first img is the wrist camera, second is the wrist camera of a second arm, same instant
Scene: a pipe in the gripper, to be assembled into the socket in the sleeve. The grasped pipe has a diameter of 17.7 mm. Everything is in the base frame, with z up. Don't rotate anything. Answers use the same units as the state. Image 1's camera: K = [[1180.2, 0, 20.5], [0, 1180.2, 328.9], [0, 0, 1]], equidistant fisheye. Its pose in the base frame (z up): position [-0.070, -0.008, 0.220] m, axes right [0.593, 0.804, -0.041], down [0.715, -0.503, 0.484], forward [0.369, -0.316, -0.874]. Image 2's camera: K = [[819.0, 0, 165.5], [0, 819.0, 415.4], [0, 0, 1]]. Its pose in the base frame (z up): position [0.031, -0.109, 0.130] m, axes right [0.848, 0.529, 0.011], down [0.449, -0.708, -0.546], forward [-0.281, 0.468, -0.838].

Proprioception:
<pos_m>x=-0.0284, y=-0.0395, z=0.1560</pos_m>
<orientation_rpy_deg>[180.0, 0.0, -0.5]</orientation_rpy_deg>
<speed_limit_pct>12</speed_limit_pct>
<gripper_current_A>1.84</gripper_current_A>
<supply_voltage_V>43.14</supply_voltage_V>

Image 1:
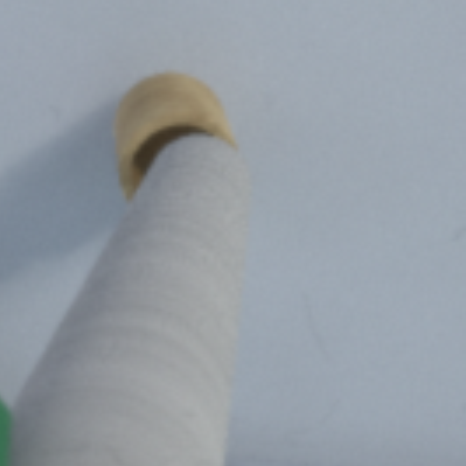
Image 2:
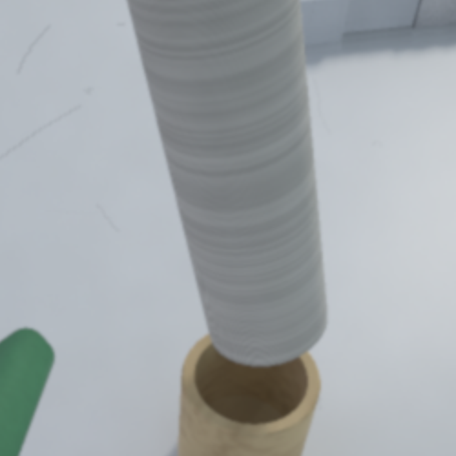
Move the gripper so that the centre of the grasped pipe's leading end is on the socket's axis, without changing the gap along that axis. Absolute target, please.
x=-0.0284, y=-0.0423, z=0.1560
